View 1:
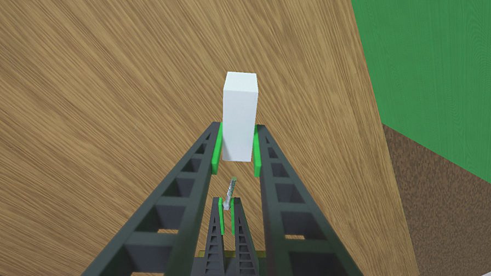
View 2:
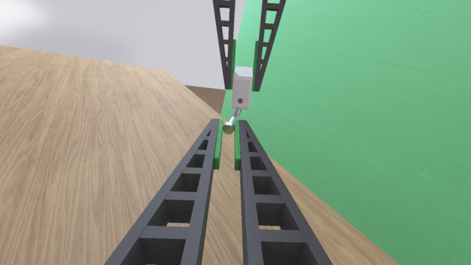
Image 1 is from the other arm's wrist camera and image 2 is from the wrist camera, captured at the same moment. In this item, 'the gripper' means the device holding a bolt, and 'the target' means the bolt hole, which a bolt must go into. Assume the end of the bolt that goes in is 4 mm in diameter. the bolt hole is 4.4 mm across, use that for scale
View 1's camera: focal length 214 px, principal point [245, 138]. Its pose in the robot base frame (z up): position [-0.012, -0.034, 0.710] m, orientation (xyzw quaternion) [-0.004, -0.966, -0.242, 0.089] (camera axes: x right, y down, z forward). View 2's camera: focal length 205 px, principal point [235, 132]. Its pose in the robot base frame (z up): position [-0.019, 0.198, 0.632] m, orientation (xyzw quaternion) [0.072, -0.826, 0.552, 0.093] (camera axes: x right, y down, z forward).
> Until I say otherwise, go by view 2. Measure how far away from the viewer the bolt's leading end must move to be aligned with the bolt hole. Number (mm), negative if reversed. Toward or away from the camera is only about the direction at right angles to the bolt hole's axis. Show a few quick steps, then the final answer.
View 2: leading end at [238, 110], bolt hole at [240, 101]
View 1: leading end at [234, 178], bolt hole at [236, 143]
Let g be the gap along the axis, d the offset away from view 2's camera, and s the offset to the right in view 2
s ≈ -0.2 mm
In view 2 it looks 6.2 mm out along the axis: 0.33 g + 0.94 d = 6.2
In view 1 it looks 24.2 mm out along the axis: 0.82 g - 0.57 d - 0.02 s = 24.2
Solving: g = 27.4 mm, d = -3.0 mm
=> 3.0
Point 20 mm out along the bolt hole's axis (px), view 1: [234, 167]
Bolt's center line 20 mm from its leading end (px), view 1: [228, 197]
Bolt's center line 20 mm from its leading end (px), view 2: [232, 121]
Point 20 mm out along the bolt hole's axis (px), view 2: [239, 110]
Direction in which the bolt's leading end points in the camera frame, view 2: [0.21, -0.45, 0.87]
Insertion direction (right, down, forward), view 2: [0.06, -0.47, 0.88]
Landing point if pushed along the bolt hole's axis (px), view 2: [240, 97]
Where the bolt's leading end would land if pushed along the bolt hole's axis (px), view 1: [235, 146]
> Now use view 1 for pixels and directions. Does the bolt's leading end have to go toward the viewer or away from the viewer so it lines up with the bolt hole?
Away
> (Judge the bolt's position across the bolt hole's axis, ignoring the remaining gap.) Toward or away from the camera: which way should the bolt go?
Away from the camera
